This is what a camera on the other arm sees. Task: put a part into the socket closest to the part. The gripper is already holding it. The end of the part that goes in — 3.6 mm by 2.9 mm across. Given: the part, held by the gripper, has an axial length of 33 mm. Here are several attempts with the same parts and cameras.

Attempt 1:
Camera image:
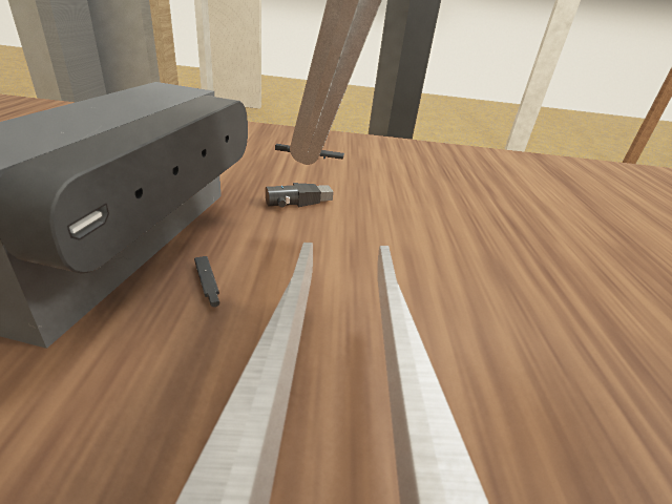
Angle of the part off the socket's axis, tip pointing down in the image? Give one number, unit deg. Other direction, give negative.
1
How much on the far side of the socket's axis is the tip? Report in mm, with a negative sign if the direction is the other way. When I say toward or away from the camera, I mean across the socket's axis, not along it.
-0.1
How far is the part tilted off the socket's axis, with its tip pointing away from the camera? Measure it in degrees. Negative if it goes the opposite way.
-4
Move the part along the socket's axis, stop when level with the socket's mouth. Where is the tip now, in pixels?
[226, 137]
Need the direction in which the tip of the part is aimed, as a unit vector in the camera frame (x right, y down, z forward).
[-0.99, -0.16, 0.06]

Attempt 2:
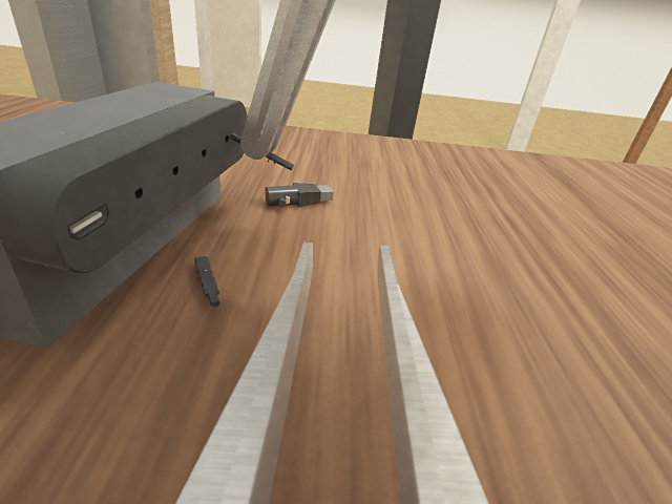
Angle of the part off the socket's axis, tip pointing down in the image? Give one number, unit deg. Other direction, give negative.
-19
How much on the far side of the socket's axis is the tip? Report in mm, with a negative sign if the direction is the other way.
-0.7
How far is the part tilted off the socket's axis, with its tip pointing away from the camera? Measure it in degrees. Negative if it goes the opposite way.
-14
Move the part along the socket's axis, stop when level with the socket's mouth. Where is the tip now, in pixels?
[226, 134]
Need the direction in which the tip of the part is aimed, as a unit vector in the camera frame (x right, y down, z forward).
[-0.88, -0.44, -0.18]

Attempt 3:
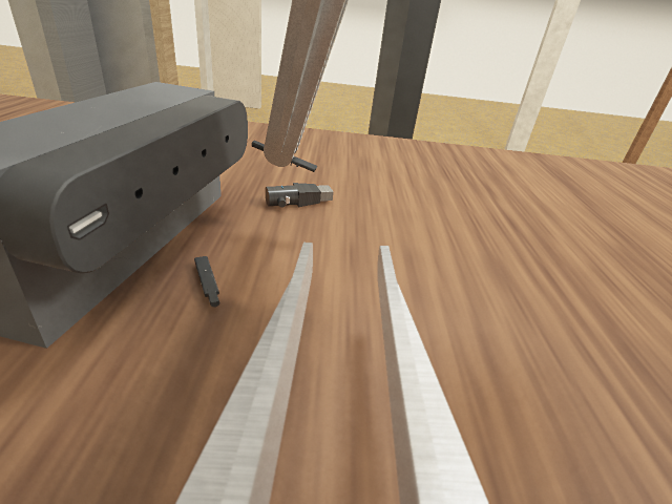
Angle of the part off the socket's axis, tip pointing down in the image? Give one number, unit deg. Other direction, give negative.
-12
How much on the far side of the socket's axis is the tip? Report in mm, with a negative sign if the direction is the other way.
-0.1
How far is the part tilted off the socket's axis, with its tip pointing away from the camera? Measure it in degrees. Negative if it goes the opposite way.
-5
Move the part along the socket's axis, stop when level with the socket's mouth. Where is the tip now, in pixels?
[226, 138]
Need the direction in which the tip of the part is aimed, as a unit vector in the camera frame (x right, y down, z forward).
[-0.92, -0.38, -0.02]

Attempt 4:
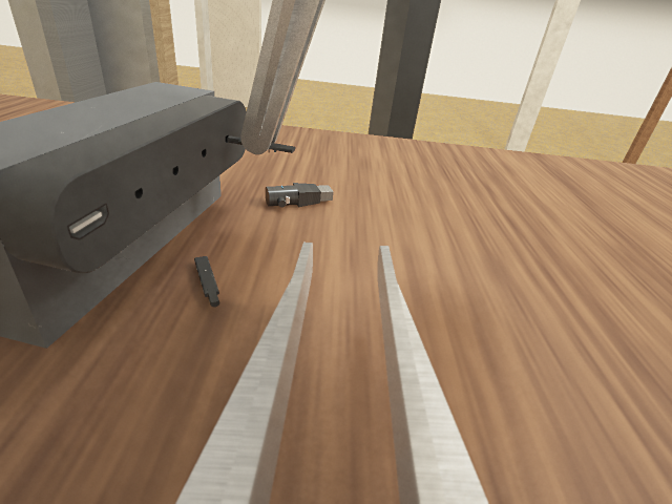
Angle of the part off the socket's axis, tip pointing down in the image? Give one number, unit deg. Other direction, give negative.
0
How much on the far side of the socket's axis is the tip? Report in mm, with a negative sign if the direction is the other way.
0.0
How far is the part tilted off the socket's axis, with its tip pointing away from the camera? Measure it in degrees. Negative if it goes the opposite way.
0
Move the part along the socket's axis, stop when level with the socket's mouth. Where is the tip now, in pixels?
[226, 138]
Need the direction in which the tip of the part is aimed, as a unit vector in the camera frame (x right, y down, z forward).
[-0.97, -0.20, 0.12]

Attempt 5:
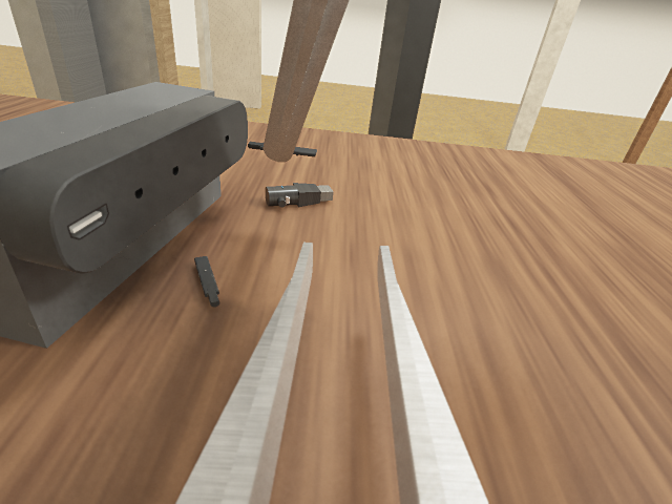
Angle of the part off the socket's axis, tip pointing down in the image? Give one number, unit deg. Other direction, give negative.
2
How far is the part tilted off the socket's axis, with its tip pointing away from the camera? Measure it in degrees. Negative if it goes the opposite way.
-5
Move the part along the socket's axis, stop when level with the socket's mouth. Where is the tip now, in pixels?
[226, 140]
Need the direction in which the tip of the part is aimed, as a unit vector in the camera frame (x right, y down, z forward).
[-0.99, -0.14, 0.04]

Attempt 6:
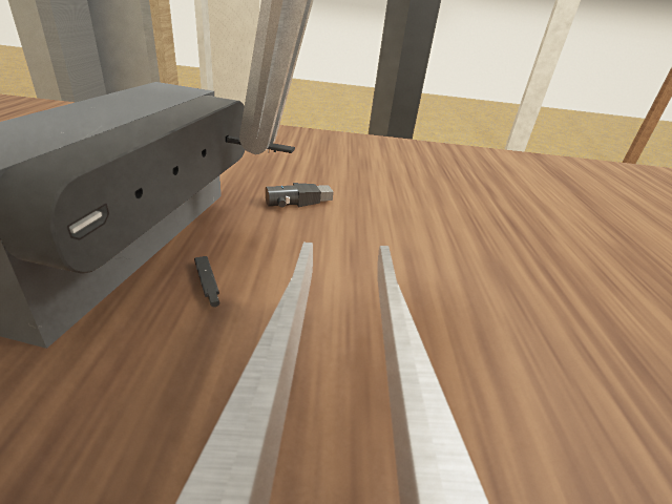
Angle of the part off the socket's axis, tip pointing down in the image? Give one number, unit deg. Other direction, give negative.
0
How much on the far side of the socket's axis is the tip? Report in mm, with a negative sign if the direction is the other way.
0.0
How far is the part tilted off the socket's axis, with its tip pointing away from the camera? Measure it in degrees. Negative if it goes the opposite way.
0
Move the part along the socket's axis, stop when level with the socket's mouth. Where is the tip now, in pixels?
[226, 138]
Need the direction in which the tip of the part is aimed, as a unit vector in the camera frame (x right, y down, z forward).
[-0.97, -0.20, 0.12]

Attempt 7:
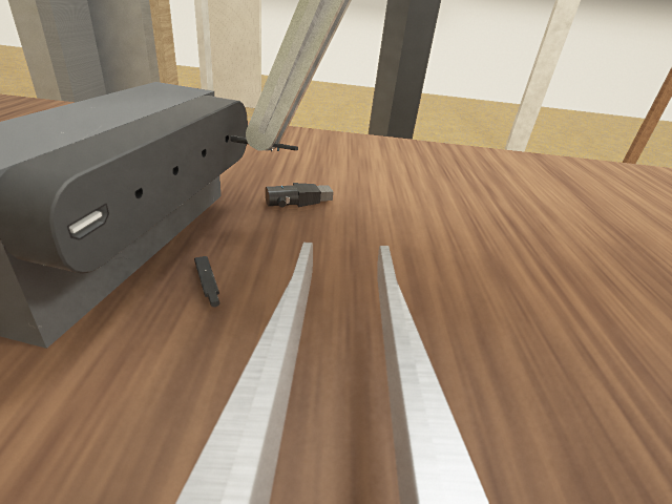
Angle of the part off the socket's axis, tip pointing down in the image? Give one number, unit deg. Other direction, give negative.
0
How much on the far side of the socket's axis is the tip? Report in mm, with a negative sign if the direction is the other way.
0.7
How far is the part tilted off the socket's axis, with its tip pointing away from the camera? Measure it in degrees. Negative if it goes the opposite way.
-1
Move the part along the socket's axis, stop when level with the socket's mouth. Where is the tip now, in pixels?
[227, 137]
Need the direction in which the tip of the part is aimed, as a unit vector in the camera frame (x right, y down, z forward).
[-0.98, -0.19, 0.11]
